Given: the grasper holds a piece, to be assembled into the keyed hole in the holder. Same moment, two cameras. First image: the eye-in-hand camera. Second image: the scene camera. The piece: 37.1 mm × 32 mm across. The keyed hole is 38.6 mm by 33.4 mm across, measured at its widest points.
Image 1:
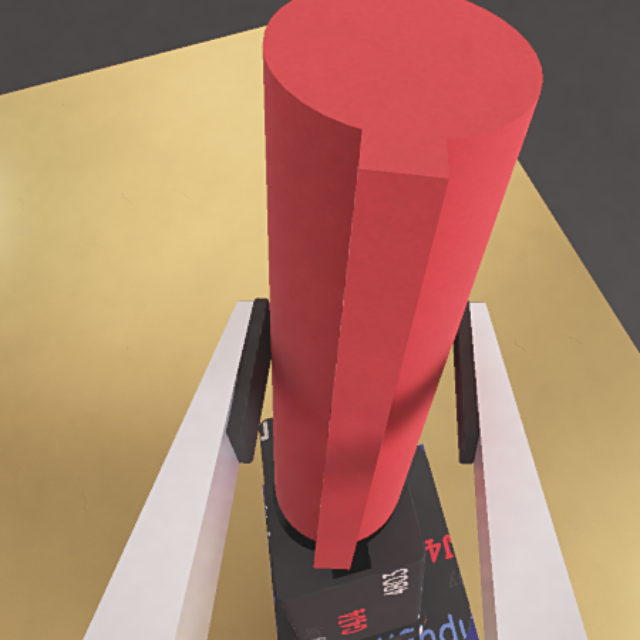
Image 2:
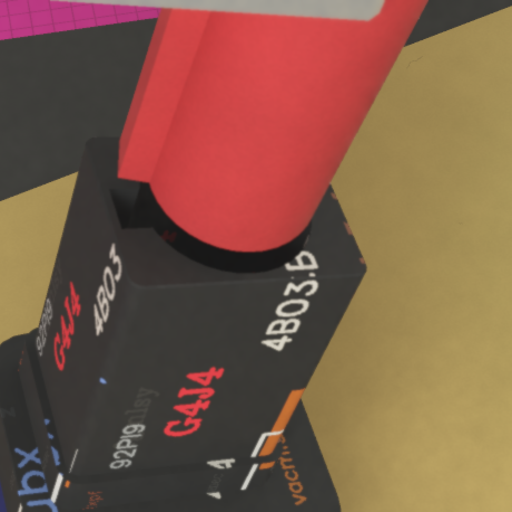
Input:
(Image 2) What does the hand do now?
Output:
Tilt the piece's rear end 7 degrees away from the camera, pivoting on its tip. Twist it 15 degrees counterclockwise, as seen from its rear end. Move the piece 0.6 mm right and 1.6 mm away from the camera. Then guide it straight in.
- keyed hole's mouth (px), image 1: (336, 484)
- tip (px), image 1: (339, 476)
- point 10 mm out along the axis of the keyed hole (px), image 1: (333, 469)
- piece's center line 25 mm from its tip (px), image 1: (346, 432)
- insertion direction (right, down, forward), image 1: [-0.01, 0.70, 0.71]
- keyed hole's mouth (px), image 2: (226, 204)
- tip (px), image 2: (233, 177)
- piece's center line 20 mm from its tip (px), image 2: (264, 107)
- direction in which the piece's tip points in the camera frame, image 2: [-0.26, 0.51, 0.82]
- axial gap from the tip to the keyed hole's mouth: 8.4 mm
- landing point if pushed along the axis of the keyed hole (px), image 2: (221, 209)
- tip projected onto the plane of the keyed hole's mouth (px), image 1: (341, 488)
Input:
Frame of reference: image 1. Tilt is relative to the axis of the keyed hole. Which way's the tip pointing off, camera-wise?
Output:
Away from the camera.
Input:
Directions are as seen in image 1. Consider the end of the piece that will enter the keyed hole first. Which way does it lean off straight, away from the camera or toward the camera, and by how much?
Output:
Away from the camera, 2°
